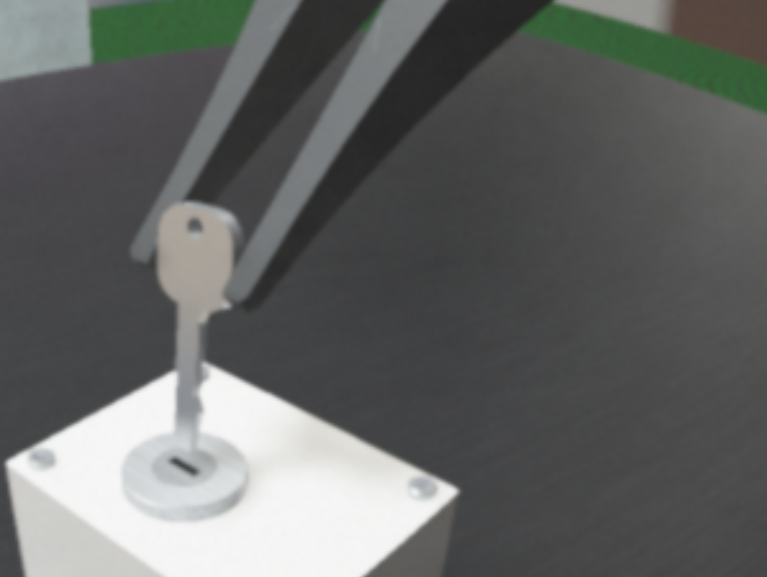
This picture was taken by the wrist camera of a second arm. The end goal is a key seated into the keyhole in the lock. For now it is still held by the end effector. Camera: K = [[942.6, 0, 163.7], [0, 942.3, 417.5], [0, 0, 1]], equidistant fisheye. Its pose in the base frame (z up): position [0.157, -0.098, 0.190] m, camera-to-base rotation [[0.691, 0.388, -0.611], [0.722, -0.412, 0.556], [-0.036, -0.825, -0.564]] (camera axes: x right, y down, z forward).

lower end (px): (188, 448)
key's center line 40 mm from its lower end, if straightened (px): (183, 267)
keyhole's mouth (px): (184, 466)
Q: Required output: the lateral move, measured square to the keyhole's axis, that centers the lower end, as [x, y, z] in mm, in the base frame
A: [0.0, -1.4, 0.0]
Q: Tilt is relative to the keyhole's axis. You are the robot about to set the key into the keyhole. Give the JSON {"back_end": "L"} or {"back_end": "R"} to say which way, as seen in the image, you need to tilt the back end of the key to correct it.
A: {"back_end": "L"}
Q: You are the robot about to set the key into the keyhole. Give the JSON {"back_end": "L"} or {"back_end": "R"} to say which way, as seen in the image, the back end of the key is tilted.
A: {"back_end": "R"}
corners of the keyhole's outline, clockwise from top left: (166, 461), (175, 456), (202, 471), (193, 477)
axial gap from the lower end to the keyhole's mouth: 4 mm
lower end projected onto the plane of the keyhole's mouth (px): (189, 463)
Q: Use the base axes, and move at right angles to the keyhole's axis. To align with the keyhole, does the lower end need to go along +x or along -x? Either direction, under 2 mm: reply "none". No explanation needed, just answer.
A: none
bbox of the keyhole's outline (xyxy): [166, 456, 202, 477]
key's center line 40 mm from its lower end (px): (199, 254)
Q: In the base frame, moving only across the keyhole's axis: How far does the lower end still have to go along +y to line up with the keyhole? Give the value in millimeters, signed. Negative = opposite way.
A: -1
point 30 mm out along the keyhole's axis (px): (180, 337)
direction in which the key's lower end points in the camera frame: [-0.04, 0.91, 0.41]
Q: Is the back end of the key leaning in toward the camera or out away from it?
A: away
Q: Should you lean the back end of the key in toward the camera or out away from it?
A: toward
